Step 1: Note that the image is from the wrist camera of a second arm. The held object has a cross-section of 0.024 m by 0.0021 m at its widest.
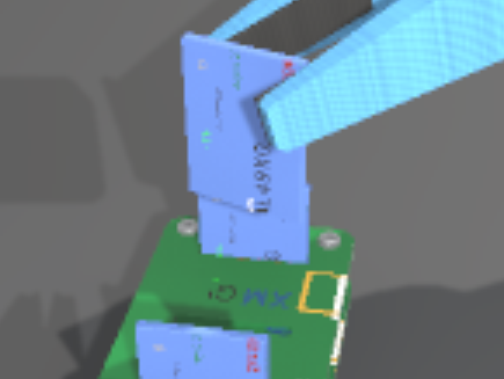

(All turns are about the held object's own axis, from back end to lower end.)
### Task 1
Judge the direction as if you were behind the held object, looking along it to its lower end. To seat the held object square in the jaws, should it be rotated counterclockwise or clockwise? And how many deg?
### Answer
clockwise, 29°
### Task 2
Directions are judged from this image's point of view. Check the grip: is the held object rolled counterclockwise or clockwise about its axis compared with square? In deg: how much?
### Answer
counterclockwise, 29°
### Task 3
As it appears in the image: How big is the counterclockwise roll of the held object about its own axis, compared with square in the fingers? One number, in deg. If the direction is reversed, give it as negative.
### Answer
+29
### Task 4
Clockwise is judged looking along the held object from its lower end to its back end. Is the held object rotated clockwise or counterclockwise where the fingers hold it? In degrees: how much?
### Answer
clockwise, 29°
